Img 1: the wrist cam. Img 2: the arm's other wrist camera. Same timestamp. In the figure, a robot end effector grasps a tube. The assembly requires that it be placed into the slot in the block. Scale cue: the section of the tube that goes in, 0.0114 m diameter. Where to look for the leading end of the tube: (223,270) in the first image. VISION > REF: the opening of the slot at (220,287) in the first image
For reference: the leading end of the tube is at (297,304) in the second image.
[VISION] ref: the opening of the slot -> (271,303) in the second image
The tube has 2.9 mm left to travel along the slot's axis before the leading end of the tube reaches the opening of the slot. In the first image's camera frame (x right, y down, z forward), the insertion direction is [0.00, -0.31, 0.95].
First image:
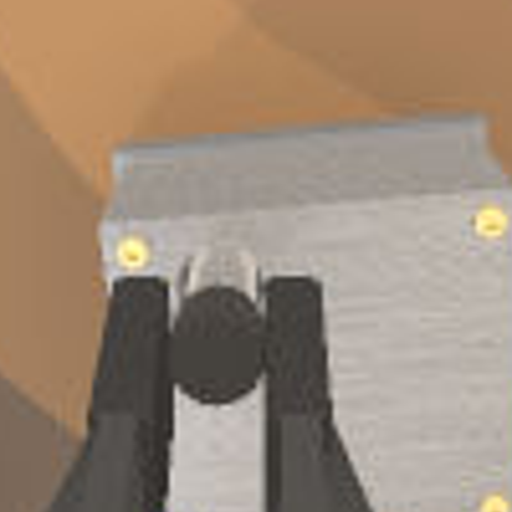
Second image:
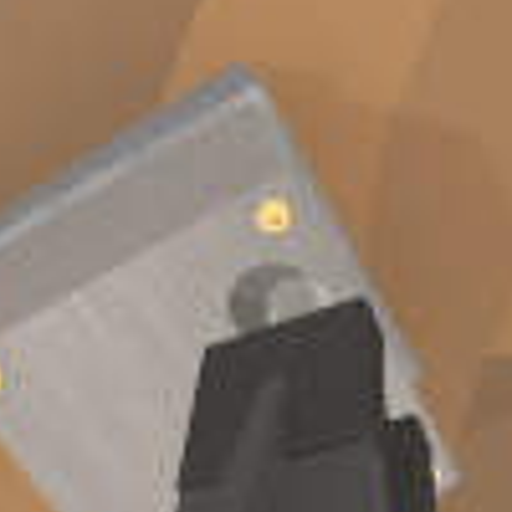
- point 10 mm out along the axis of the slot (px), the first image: (218,306)
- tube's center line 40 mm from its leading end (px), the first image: (216,361)
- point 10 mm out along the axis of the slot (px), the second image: (279,329)
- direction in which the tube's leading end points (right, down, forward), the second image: [-0.20, -0.43, 0.88]
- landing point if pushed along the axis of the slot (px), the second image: (294,297)
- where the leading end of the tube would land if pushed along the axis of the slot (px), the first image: (224,264)
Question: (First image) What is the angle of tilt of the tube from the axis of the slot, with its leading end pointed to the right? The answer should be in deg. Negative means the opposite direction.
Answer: -0.1
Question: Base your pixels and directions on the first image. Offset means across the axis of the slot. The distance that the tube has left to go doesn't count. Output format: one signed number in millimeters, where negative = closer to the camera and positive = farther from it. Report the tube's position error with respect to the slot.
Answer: -4.2
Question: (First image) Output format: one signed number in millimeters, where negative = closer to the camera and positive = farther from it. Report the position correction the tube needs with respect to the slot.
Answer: 4.2
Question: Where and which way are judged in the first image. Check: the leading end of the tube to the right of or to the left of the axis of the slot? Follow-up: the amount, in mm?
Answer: right, 0.4 mm
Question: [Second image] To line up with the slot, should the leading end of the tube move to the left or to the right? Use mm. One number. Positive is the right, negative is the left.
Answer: -4.2
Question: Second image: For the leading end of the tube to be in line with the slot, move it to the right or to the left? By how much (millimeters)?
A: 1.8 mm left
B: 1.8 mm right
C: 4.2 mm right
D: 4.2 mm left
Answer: D
